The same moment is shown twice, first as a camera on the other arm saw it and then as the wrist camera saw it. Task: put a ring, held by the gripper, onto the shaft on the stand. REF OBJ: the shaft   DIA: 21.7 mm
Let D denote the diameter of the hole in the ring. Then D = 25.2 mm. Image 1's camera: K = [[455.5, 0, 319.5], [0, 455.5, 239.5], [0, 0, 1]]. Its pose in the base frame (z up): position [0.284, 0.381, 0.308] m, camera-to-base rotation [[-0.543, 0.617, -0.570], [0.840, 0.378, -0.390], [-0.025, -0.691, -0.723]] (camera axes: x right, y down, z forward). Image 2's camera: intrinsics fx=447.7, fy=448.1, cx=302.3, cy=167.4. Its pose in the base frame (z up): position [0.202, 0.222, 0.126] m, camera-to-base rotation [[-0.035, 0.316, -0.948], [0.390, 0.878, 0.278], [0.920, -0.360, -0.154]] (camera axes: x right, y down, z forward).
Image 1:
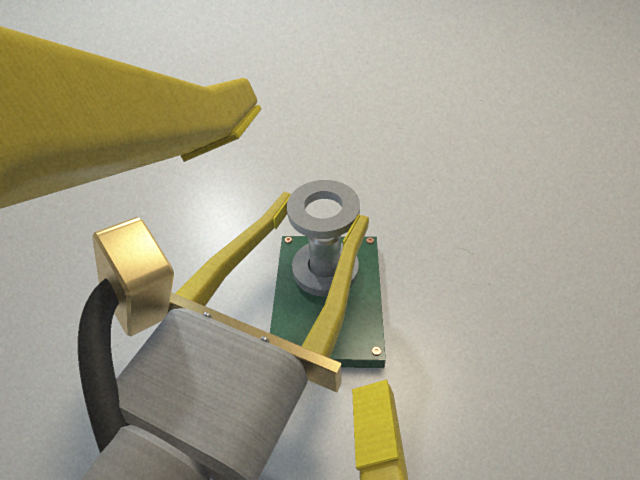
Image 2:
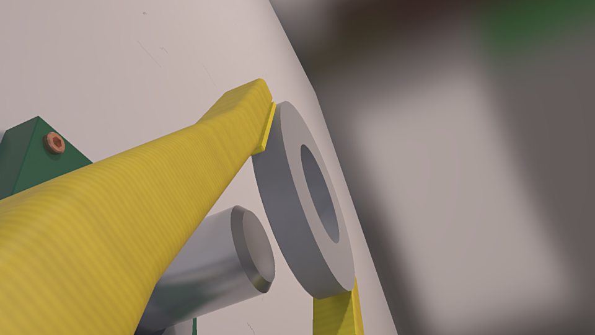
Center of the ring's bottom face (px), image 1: [323, 212]
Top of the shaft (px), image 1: [324, 231]
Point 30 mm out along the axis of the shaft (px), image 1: [323, 197]
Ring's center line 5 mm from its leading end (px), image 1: [323, 206]
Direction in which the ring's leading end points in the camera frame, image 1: [0.04, 0.66, 0.75]
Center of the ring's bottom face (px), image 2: [292, 202]
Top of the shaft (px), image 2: [259, 245]
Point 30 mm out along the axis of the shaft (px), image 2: [379, 201]
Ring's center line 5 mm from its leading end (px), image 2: [311, 196]
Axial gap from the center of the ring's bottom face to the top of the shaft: 10 mm
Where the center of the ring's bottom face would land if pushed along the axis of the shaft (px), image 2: [255, 217]
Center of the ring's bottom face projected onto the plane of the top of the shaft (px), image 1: [324, 223]

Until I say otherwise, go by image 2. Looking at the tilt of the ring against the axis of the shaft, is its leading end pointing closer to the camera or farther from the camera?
Farther

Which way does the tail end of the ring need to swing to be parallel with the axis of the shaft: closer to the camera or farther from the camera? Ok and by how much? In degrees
Farther, 2°

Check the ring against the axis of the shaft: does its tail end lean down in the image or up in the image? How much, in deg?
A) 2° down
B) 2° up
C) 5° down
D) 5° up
A

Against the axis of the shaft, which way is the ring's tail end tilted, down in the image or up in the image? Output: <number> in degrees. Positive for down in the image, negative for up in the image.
2

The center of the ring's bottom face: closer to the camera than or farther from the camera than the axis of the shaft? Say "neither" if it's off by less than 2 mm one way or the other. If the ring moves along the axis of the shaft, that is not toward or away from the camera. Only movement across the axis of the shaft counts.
Farther
